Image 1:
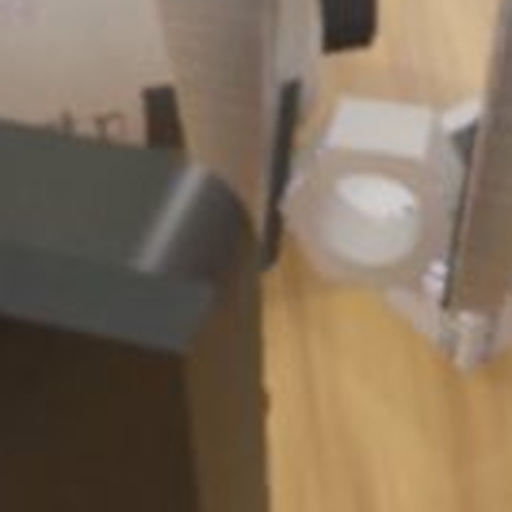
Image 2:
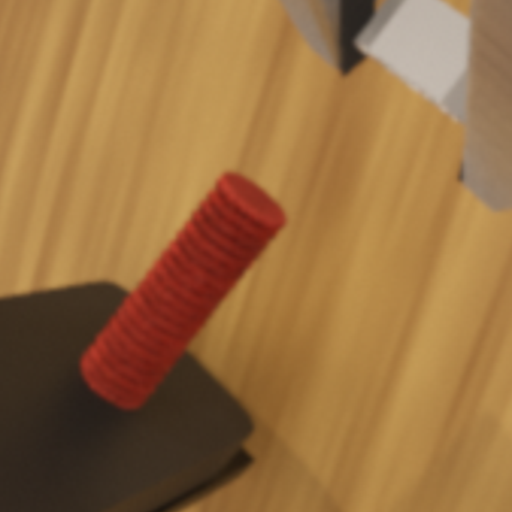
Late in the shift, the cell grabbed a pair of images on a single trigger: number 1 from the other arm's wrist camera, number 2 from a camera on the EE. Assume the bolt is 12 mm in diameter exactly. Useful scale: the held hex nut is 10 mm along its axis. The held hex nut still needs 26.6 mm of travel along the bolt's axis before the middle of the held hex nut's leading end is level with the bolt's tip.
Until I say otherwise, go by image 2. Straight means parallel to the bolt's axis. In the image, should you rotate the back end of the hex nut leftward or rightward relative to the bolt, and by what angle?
Rightward, 3°

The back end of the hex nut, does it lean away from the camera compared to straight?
Yes

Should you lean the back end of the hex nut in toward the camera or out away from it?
toward

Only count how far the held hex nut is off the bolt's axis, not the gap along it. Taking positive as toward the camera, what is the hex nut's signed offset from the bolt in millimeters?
+6.5 mm
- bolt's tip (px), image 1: [221, 388]
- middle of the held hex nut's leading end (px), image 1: [369, 220]
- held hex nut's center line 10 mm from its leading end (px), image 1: [382, 173]
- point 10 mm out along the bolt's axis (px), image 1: [250, 325]
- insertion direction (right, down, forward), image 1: [-0.26, 0.75, -0.61]
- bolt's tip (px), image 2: [256, 196]
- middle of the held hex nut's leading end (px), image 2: [419, 90]
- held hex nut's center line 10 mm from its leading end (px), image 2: [465, 29]
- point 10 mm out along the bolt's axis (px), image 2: [299, 142]
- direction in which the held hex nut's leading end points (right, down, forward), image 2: [-0.59, 0.78, 0.23]
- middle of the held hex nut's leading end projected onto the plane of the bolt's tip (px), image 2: [292, 242]
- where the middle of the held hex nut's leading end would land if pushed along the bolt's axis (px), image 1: [304, 383]
